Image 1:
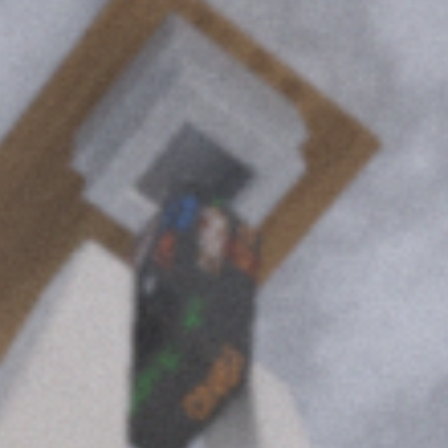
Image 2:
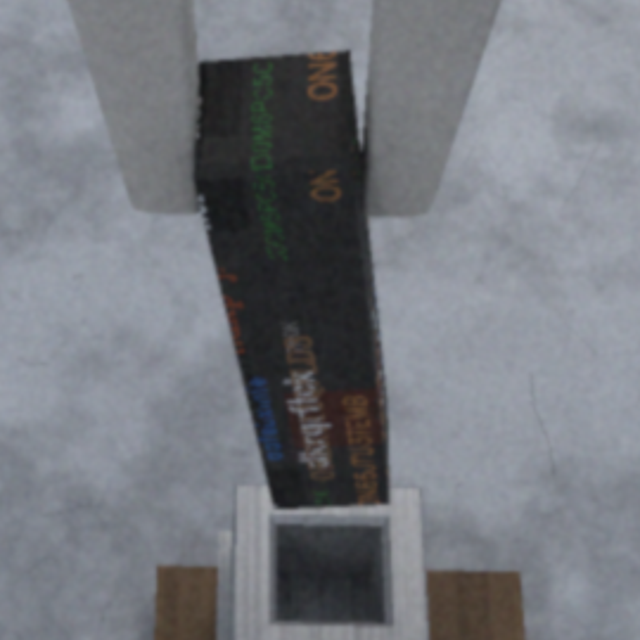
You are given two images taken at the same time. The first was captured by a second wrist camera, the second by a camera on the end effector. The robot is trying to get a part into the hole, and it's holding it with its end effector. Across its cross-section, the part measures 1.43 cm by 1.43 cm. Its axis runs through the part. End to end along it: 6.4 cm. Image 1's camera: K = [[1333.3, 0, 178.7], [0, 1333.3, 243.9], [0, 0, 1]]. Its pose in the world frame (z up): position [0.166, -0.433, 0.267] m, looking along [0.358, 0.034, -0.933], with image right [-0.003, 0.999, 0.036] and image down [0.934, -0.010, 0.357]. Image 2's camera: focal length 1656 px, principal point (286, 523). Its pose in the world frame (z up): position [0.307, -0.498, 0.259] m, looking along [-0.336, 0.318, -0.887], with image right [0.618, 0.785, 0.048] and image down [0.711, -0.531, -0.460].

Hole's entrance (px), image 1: (194, 183)
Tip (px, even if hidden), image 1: (195, 237)
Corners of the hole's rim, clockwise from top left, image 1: (187, 123), (257, 175), (201, 241), (132, 191)
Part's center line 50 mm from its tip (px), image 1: (165, 346)
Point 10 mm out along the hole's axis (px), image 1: (197, 202)
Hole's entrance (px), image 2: (330, 569)
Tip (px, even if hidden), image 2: (332, 461)
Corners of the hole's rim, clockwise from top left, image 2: (275, 520), (382, 522), (385, 619), (276, 618)
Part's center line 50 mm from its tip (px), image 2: (288, 203)
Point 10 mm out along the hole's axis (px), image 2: (335, 537)
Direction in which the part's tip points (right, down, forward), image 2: [0.11, 0.47, 0.87]
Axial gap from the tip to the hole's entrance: 30.3 mm
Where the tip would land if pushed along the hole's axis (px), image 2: (316, 567)
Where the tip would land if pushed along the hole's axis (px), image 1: (187, 175)
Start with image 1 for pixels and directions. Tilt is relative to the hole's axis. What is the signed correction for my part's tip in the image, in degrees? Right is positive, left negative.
-6°
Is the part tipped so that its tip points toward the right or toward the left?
Its tip points toward the right.
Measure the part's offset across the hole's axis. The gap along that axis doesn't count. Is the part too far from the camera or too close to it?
Too close to the camera, by 1.6 mm.
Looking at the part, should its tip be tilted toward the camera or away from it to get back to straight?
toward
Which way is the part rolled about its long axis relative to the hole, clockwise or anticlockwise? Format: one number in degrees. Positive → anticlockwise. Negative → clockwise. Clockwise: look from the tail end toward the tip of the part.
-1
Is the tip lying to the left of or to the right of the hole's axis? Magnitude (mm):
Left, 1.1 mm
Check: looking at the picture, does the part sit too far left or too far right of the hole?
Too far left
